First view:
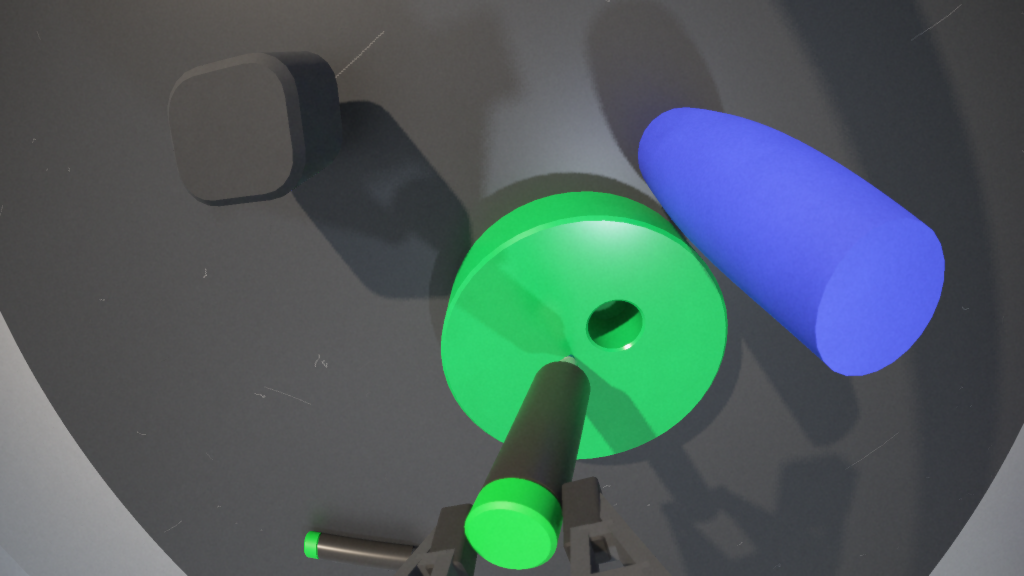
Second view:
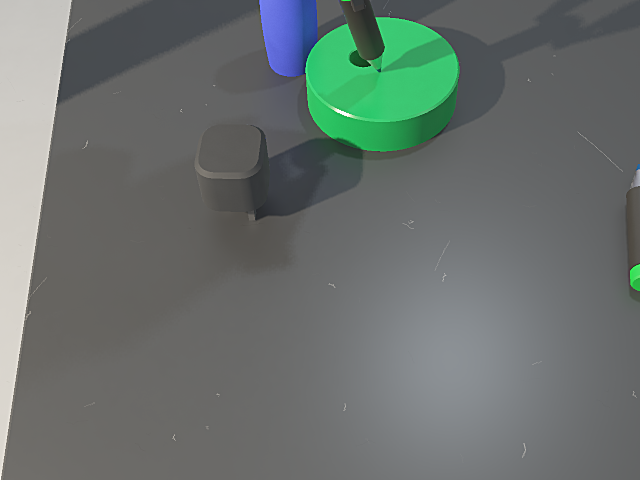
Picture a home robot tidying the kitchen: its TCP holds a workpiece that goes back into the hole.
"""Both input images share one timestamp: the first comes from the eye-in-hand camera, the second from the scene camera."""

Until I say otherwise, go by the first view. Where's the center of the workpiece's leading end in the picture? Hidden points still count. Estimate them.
[571, 356]
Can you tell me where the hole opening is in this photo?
[615, 326]
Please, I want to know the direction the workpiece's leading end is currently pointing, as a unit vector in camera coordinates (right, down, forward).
[0.23, -0.24, 0.94]
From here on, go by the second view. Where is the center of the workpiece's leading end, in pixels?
[379, 71]
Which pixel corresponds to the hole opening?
[363, 56]
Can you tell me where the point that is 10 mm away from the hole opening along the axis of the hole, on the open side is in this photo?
[363, 45]
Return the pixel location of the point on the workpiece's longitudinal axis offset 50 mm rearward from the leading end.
[363, 25]
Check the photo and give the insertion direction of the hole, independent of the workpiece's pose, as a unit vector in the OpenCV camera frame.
[0.04, 0.60, 0.80]
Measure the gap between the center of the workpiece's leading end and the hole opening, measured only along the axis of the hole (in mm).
0.4 mm
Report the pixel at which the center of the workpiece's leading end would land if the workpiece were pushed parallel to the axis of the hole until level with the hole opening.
[379, 72]
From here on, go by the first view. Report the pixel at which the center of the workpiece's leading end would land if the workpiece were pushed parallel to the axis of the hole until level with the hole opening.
[571, 356]
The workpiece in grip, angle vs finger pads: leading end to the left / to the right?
right
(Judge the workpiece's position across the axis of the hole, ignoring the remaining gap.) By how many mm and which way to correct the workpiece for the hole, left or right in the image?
17.5 mm right
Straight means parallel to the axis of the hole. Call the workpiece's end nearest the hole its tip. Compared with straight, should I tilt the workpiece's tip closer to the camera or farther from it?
Closer to the camera.
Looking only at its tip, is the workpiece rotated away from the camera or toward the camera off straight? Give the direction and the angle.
Away from the camera, 15°
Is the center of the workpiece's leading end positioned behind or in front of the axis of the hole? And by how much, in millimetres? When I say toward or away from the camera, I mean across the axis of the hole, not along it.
behind, 7.2 mm
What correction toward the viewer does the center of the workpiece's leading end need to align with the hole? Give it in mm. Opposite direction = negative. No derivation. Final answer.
7.2
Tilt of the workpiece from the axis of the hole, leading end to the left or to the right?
right
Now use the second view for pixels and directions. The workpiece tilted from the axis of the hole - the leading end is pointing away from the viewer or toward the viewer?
away
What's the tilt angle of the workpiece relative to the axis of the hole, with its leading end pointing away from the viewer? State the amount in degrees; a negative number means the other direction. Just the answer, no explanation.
13
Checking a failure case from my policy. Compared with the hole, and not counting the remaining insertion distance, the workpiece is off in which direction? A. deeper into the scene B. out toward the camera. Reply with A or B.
B
